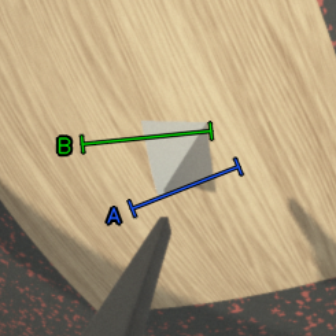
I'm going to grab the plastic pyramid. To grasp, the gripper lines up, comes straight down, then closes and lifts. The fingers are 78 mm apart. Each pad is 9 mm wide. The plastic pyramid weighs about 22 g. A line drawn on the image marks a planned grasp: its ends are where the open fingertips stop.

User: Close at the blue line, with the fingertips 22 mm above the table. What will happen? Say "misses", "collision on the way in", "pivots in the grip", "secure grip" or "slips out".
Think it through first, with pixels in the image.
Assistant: Open fingertips: (132, 208) and (238, 166)
Way in: clear.
The fingers overlap it by 7 mm from their tips.
They meet a corner or a slope.
That's too steep for friction to hold.
Answer: slips out
